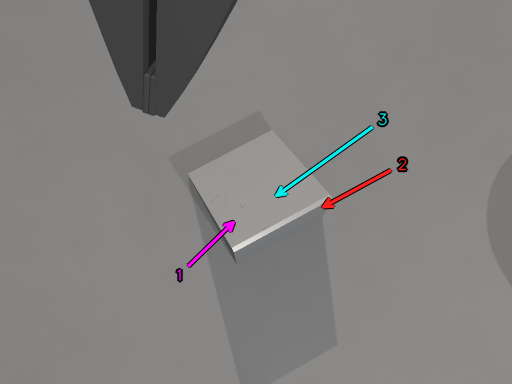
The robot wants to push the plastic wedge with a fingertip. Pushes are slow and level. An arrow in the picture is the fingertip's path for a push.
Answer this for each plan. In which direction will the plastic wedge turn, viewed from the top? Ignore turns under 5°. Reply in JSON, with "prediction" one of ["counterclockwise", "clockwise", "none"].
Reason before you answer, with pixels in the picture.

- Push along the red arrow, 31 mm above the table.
Center of mass: (262, 202)
Path: (389, 170) to (323, 206)
Looking along the push, its line passes 17 mm left of the center of mass.
Pushing on the left turns it clockwise.
Answer: {"prediction": "clockwise"}
